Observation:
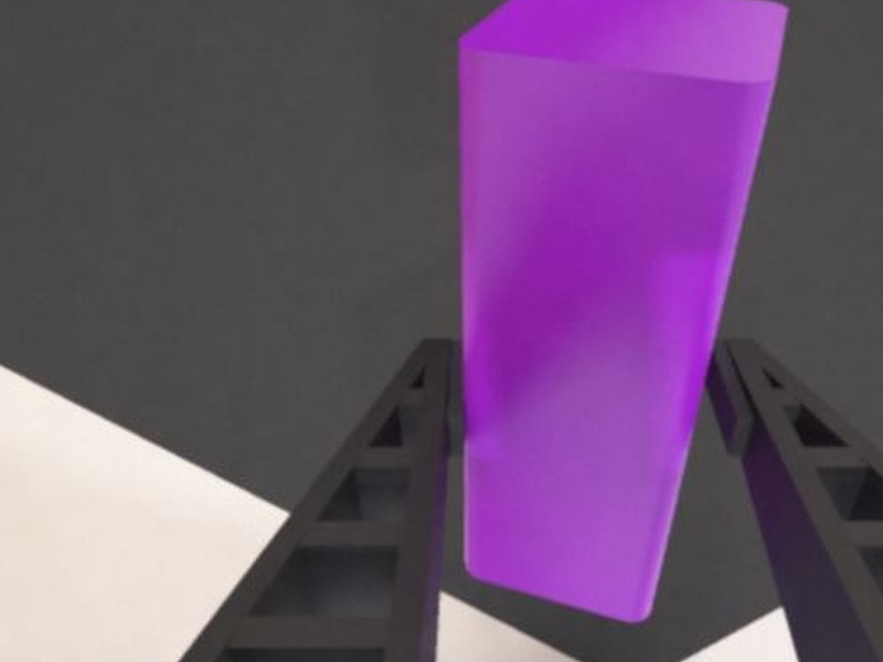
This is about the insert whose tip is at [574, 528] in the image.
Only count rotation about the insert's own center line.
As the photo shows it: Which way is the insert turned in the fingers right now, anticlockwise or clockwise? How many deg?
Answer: clockwise, 18 deg
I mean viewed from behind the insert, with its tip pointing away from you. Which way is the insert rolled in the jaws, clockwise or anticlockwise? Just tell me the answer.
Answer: clockwise
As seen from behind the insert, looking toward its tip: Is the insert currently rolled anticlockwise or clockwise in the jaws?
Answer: clockwise
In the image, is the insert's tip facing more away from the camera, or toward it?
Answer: away
